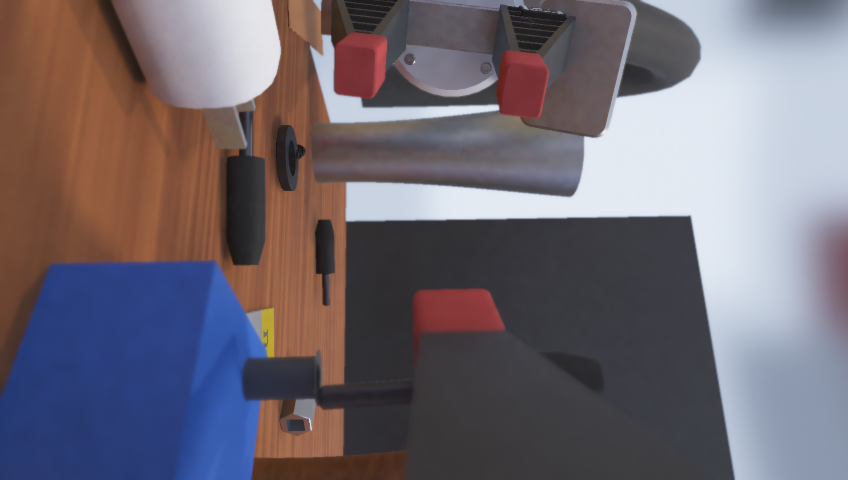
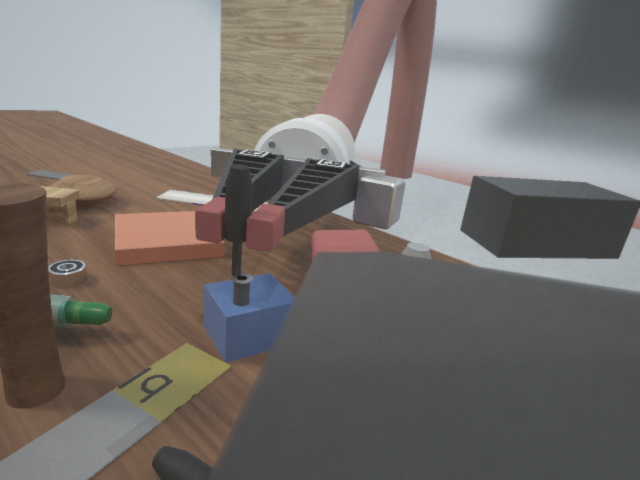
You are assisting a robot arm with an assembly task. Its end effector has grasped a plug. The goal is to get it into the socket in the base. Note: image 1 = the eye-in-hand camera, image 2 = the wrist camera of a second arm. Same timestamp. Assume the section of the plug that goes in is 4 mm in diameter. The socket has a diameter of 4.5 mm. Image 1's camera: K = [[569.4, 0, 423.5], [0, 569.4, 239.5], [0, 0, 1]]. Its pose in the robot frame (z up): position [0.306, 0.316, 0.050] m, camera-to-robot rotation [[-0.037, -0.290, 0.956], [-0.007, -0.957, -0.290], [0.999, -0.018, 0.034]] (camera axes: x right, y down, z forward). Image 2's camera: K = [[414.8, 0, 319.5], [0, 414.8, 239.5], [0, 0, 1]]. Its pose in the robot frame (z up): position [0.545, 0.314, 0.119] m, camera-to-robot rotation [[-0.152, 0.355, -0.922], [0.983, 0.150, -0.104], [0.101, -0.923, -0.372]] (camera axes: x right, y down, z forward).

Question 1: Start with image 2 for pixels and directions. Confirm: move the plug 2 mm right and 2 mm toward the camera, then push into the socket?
Not yet. Swing the plug's tail end 3° away from the camera, pivoting on its leading end. Then make that move, and guide it straight in.

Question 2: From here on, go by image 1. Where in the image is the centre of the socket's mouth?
(318, 377)

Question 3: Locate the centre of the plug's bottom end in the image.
(319, 397)

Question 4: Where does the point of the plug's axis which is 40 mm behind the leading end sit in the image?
(552, 381)

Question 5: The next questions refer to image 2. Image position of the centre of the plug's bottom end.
(236, 275)

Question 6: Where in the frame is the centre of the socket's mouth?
(242, 278)

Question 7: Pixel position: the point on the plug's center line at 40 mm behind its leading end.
(239, 186)

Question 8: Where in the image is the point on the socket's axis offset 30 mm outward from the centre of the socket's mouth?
(244, 211)

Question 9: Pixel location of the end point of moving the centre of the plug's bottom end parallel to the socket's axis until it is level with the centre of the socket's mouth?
(236, 275)

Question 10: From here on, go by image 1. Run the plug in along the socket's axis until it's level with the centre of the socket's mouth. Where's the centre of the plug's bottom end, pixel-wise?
(318, 397)

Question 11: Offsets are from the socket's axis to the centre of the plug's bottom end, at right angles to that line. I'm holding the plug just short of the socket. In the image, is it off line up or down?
down

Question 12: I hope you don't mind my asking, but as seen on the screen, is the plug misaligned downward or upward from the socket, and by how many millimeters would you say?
Downward, 3 mm

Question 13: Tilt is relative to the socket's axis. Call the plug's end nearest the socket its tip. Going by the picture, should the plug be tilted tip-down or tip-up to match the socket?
tip-up
